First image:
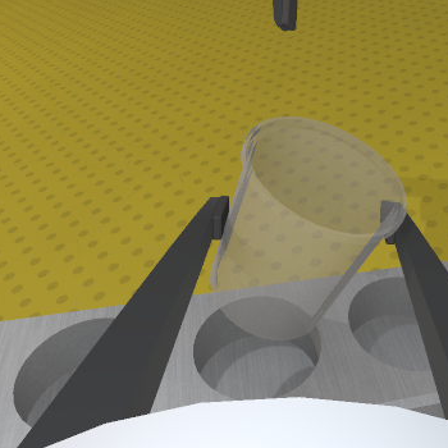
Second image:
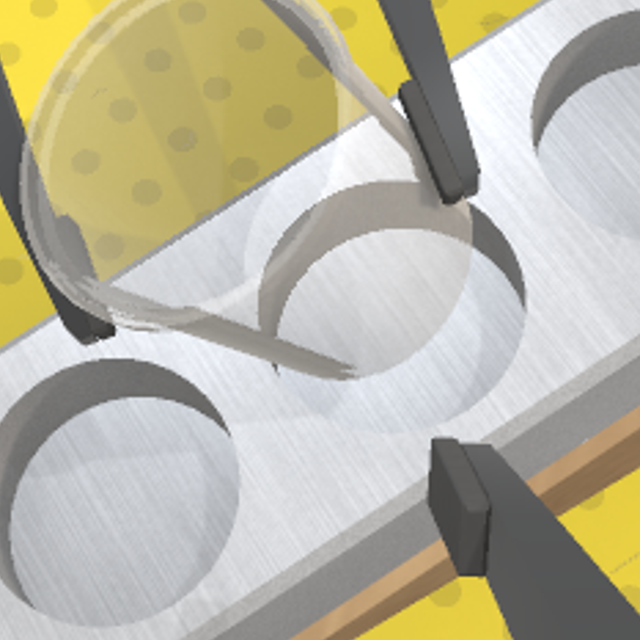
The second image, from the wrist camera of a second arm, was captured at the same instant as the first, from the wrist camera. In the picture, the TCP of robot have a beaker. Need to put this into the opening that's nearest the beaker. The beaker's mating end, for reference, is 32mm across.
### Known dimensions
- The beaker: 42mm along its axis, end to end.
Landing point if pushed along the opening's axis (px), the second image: (370, 312)
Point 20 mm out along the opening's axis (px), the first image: (257, 288)
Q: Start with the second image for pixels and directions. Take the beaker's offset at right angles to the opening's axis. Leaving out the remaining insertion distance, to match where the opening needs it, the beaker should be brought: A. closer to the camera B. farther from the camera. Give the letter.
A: B
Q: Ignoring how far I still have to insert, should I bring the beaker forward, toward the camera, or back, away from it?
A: I should bring it back.
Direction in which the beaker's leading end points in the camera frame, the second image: [0.55, 0.38, 0.75]
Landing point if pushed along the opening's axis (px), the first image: (268, 342)
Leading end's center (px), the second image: (352, 252)
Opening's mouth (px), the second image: (389, 302)
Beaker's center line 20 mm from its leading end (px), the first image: (295, 234)
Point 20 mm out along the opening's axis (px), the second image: (374, 243)
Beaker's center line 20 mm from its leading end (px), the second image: (274, 201)
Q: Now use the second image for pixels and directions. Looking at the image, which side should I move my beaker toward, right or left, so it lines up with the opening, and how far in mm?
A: Right, 3 mm
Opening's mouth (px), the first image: (257, 343)
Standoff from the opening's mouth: 20 mm
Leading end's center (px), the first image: (268, 287)
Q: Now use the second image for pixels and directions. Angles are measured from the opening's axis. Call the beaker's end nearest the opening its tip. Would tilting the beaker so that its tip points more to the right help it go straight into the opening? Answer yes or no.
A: no
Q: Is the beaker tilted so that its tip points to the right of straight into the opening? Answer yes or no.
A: yes
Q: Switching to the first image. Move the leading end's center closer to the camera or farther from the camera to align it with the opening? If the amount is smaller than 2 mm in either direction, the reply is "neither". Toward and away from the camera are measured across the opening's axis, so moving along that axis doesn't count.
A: neither
